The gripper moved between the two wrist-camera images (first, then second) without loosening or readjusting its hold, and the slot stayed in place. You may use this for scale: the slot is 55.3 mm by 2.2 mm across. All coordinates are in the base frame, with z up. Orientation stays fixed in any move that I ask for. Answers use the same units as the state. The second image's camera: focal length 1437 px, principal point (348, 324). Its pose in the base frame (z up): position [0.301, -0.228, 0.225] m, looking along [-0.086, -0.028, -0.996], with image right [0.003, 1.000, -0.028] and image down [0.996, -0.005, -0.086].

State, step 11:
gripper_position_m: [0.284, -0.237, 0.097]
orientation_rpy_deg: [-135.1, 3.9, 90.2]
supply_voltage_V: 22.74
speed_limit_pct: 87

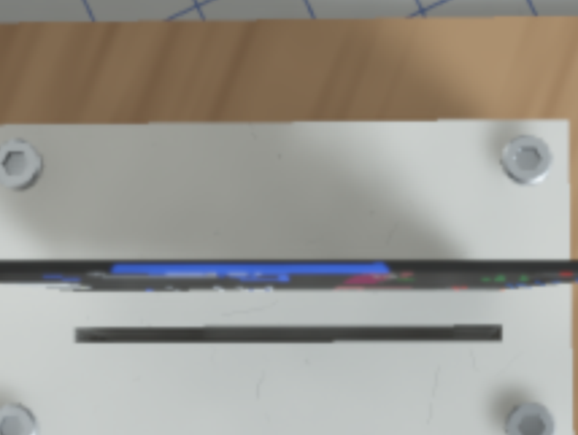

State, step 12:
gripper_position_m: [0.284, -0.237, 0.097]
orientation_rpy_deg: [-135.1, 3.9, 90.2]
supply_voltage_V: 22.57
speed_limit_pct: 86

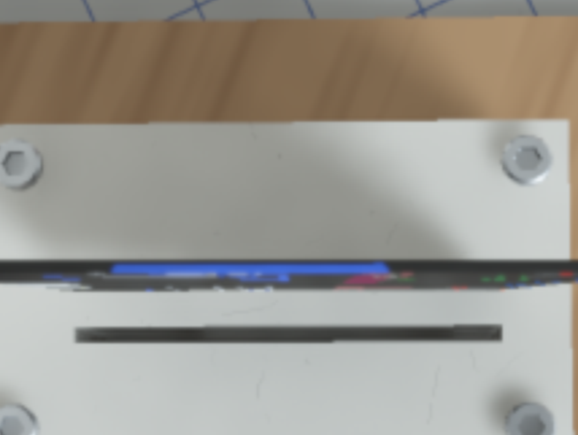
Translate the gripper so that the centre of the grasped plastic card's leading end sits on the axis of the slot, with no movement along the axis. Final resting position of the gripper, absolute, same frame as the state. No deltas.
[0.290, -0.237, 0.097]
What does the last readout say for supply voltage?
22.57 V
